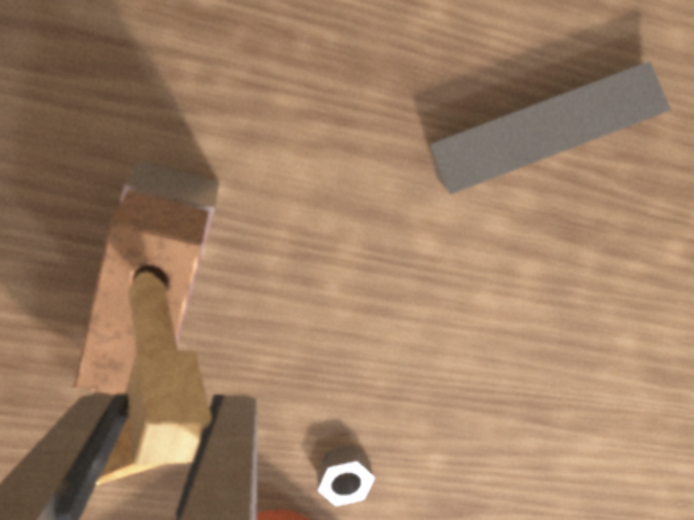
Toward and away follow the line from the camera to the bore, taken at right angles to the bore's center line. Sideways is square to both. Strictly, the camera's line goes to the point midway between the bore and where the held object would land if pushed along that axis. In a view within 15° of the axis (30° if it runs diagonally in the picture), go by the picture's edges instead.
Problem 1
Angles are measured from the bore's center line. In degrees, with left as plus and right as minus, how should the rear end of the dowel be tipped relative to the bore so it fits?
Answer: +16°
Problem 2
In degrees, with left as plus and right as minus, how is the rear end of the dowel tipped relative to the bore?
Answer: -16°
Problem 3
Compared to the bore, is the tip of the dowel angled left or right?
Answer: Left.
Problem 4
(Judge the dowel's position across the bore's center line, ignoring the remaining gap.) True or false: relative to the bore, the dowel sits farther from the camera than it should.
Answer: False
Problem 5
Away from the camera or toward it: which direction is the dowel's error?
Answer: Toward the camera.
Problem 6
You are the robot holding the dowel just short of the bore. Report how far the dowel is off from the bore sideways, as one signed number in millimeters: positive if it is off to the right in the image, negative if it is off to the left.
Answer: -1.2 mm
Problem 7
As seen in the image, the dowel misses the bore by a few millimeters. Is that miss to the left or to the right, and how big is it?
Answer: To the left, 1.2 mm
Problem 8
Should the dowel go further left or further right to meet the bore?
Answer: right
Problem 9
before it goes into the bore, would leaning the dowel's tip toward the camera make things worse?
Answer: yes
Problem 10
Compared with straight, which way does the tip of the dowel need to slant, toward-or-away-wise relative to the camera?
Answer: Away from the camera
